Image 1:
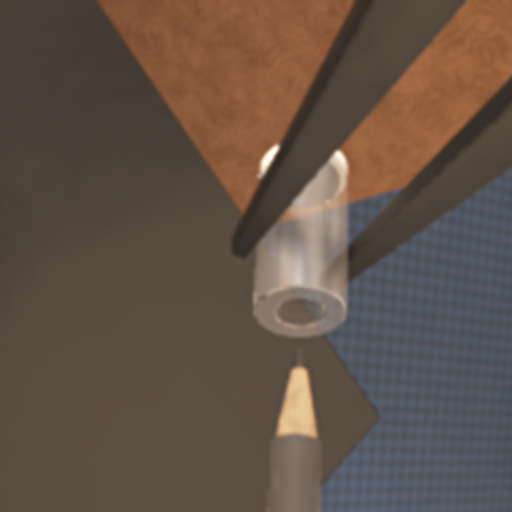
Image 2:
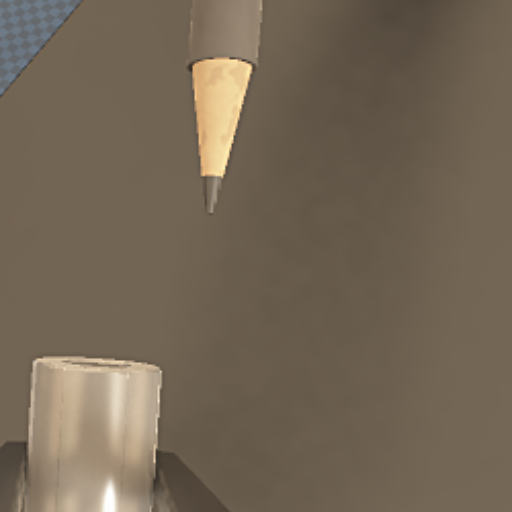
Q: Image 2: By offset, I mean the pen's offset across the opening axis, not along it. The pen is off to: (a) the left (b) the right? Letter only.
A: b
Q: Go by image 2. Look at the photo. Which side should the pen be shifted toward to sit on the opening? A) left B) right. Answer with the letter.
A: A
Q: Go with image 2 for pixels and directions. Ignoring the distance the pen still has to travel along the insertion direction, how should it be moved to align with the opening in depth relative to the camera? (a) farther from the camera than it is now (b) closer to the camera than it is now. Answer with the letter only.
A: a
